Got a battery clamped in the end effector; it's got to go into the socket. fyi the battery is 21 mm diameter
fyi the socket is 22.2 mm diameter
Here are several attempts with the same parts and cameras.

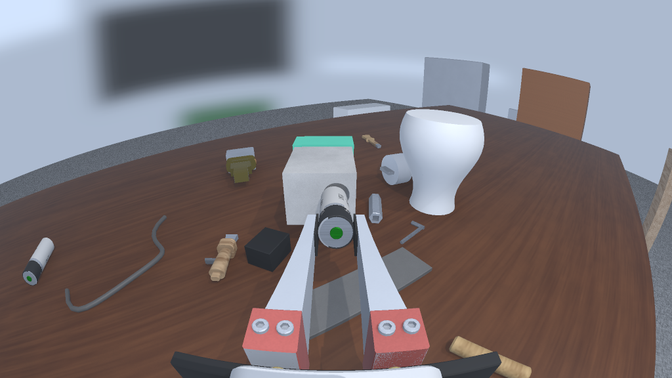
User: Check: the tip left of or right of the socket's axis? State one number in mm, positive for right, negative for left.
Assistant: -2.1
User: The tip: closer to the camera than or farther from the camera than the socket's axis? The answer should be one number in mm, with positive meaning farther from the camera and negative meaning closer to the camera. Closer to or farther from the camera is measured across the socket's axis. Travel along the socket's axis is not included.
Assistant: -0.7
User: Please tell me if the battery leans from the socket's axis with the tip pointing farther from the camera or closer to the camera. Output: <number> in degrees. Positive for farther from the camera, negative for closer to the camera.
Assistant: 12
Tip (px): [333, 198]
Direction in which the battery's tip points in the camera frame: [-0.03, -0.24, 0.97]
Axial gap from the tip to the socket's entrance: 8.0 mm

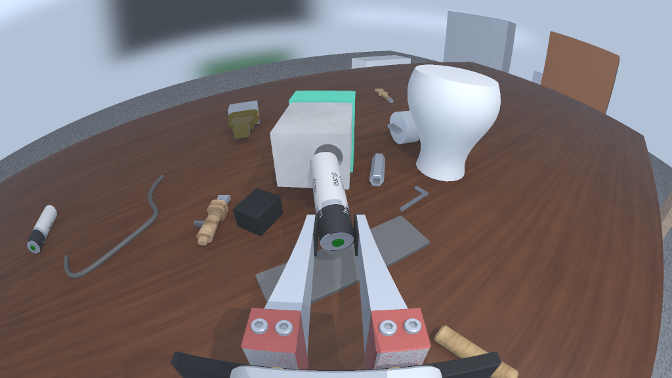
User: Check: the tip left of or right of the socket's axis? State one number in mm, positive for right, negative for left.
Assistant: -2.6
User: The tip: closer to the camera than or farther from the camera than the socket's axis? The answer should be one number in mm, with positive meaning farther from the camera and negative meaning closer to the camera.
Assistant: 1.5
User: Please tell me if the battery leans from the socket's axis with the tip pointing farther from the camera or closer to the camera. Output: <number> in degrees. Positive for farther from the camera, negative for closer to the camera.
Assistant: -9
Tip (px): [323, 162]
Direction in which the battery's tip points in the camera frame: [-0.15, -0.73, 0.67]
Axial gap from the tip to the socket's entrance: 6.5 mm

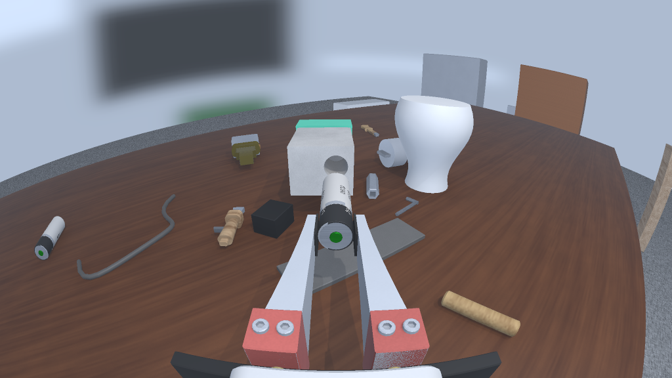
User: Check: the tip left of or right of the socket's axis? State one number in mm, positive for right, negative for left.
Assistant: 0.0
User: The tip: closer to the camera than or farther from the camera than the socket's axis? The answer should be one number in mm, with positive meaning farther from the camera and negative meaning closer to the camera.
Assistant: 0.0
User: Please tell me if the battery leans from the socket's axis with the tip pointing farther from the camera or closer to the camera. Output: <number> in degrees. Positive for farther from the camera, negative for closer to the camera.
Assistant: 0
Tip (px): [336, 184]
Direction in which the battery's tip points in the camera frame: [0.00, -0.44, 0.90]
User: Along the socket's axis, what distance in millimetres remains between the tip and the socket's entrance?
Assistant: Can't tell exactly from this far: roughly 35 to 62 mm. A closer look would help.

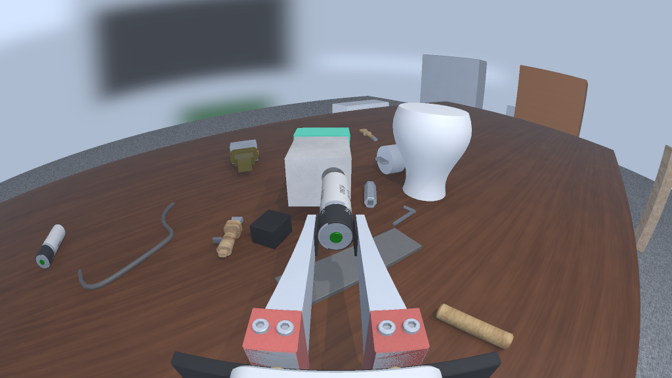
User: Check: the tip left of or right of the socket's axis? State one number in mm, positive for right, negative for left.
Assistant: 1.6
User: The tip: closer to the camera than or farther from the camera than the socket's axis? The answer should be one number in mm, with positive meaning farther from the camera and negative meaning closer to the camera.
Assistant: -11.1
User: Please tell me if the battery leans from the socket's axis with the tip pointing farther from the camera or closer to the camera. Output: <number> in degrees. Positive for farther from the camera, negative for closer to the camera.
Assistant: -1
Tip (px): [335, 183]
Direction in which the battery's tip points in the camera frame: [-0.01, -0.45, 0.89]
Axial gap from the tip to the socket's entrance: 35.3 mm

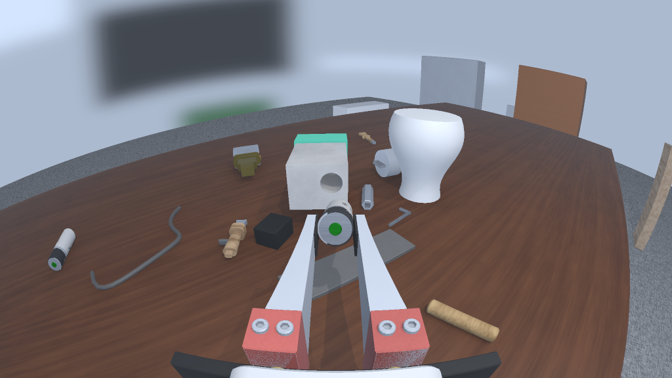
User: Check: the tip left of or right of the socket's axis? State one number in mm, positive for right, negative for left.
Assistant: 7.3
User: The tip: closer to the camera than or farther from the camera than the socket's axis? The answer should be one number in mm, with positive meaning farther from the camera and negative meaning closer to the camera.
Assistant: 0.4
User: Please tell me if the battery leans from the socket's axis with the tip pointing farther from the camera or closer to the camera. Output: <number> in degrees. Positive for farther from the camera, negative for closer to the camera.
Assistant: 23
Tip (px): [339, 211]
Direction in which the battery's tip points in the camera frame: [0.04, -0.06, 1.00]
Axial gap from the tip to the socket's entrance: 53.9 mm

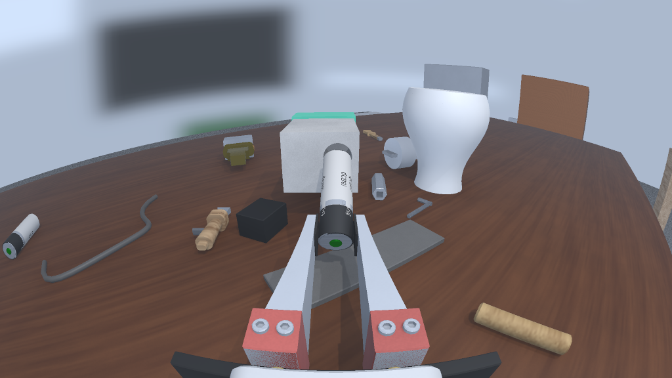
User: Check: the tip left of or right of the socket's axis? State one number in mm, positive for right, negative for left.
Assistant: -0.3
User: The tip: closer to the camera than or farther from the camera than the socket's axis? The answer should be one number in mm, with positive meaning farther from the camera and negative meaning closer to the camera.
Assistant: 0.1
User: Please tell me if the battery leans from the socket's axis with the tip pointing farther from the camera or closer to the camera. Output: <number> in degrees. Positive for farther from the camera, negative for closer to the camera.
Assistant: -26
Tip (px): [337, 160]
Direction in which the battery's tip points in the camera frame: [0.02, -0.75, 0.66]
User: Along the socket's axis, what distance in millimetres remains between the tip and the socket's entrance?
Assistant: Can't tell exactly from this far: roughly 5 to 27 mm. A closer look would help.

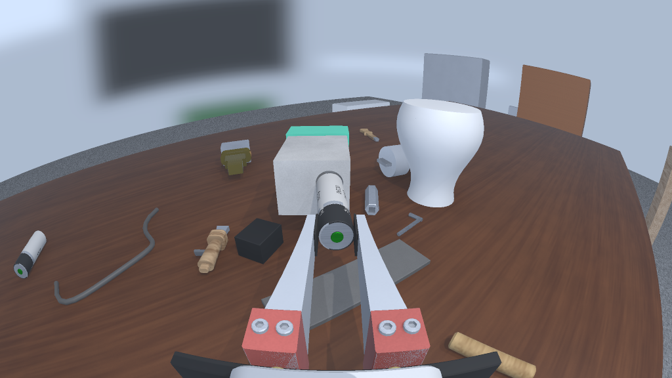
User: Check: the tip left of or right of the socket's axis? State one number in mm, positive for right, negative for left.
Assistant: 0.0
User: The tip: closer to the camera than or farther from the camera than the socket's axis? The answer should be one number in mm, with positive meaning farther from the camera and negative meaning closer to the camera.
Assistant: 0.2
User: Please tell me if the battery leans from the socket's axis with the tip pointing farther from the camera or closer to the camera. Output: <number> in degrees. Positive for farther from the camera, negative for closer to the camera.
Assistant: 1
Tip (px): [329, 185]
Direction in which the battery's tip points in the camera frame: [-0.08, -0.43, 0.90]
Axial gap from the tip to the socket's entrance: 2.4 mm

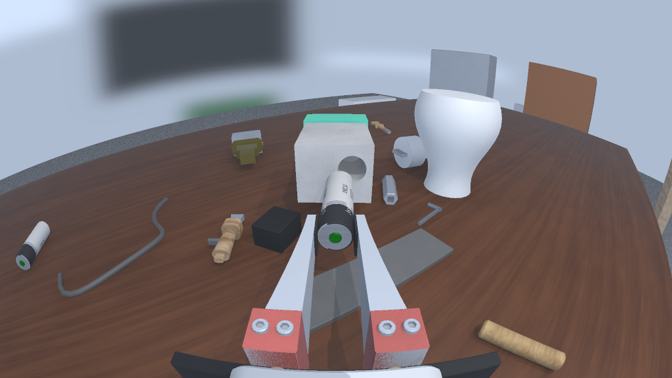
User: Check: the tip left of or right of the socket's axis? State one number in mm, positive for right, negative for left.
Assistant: -10.2
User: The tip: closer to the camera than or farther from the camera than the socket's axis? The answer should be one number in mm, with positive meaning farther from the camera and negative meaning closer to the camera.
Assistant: 10.5
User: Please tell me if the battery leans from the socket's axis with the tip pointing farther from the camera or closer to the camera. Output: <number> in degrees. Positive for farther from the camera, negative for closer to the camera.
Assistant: -1
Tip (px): [339, 182]
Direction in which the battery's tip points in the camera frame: [0.05, -0.47, 0.88]
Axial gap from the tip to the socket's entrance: 0.5 mm
